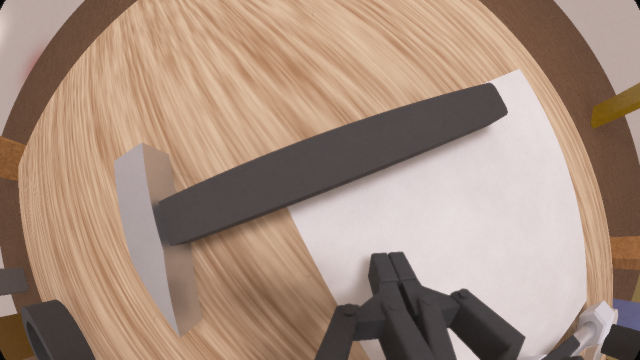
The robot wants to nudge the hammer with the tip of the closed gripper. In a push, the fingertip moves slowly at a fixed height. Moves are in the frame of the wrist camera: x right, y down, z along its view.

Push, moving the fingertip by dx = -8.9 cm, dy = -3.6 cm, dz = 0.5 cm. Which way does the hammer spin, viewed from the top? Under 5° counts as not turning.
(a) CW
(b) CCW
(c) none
b

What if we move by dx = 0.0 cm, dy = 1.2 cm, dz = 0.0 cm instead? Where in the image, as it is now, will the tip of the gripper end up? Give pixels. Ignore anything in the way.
(383, 286)
